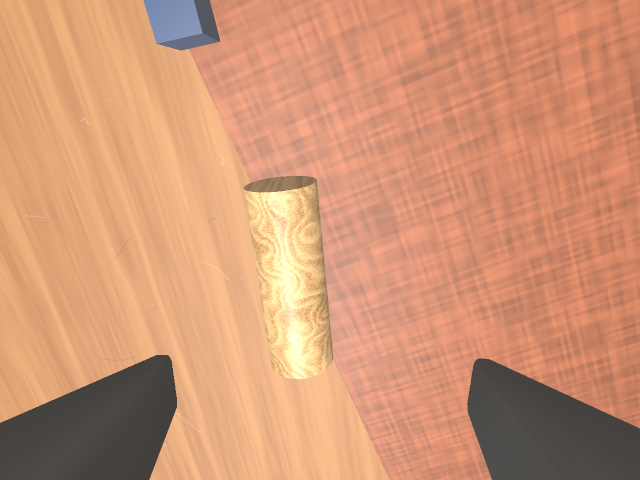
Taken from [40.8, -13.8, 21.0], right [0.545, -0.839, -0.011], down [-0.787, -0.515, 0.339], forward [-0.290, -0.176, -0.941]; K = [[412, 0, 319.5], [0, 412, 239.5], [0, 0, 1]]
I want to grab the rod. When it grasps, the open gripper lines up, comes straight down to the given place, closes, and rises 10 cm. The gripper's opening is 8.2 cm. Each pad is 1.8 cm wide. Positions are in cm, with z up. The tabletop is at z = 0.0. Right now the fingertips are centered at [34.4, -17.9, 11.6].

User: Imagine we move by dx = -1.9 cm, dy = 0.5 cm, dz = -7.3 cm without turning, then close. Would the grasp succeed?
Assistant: No

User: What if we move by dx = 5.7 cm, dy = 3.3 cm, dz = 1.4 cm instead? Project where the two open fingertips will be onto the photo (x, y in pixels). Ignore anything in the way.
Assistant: [128, 147] and [557, 150]

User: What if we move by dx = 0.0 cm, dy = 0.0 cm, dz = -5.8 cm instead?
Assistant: [223, 287] and [423, 289]
